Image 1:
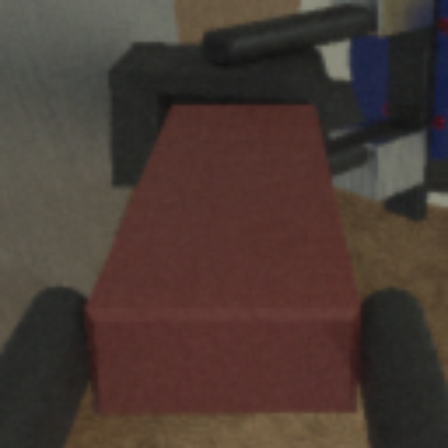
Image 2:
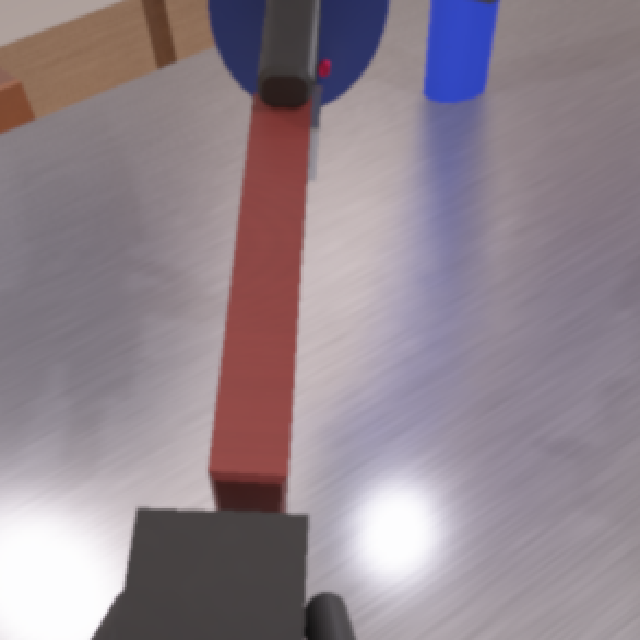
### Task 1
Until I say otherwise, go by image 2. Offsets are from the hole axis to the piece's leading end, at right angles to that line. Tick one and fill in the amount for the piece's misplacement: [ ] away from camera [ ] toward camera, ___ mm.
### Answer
Toward camera, 4 mm
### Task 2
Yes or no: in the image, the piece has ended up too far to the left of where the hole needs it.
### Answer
No
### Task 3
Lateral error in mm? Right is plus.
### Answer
2 mm
